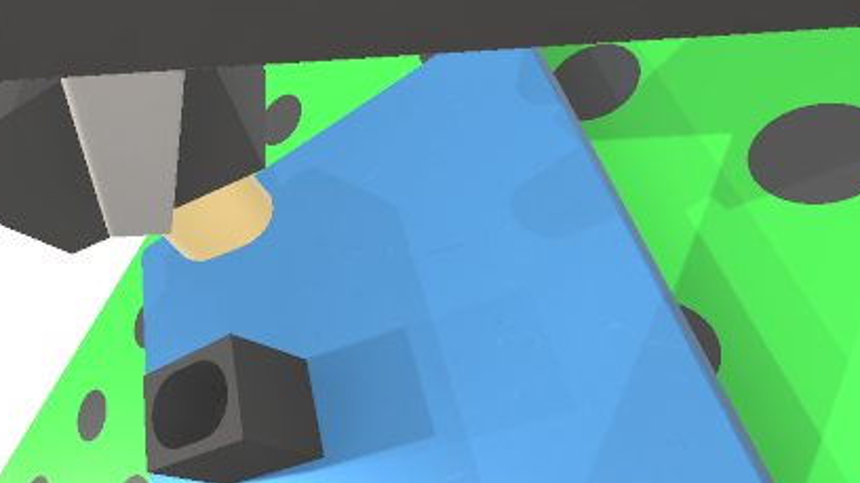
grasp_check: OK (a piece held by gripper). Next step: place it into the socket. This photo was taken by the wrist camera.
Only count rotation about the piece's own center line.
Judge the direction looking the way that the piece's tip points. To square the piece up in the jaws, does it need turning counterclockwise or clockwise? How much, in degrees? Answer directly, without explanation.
Counterclockwise, 1.4°
